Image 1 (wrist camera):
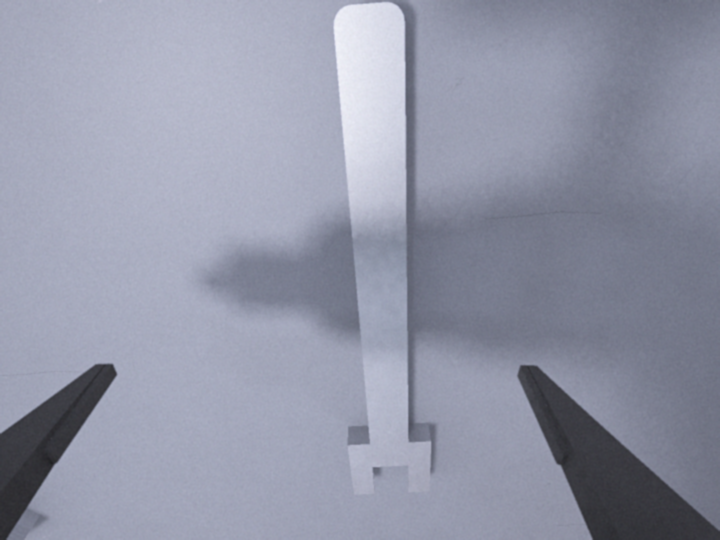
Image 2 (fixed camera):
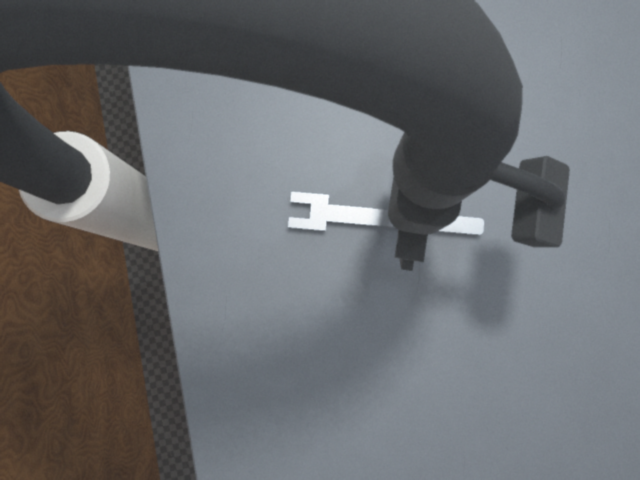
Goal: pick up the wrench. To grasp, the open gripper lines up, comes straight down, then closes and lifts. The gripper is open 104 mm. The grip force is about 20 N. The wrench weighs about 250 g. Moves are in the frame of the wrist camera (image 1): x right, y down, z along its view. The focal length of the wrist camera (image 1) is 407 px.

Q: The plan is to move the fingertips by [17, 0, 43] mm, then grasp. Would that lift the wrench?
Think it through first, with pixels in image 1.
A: Open fingertips: [234, 341] and [520, 342]
Their height above the table: 4 mm
Way in: clear.
The fingers overlap it by 5 mm from their tips.
Width at the pads: 16 mm
Once gripped, the pads press on it head-on.
Weight: about 250 g
Center of mass: [384, 345], 1 mm horizontally from the middle of where it's gripped
The pads can hold that.
Answer: Yes

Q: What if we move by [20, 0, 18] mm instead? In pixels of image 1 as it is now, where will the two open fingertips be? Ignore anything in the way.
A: [218, 353] and [561, 355]

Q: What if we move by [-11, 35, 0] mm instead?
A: [76, 503] and [476, 503]

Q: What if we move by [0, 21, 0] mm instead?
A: [116, 450] and [517, 451]
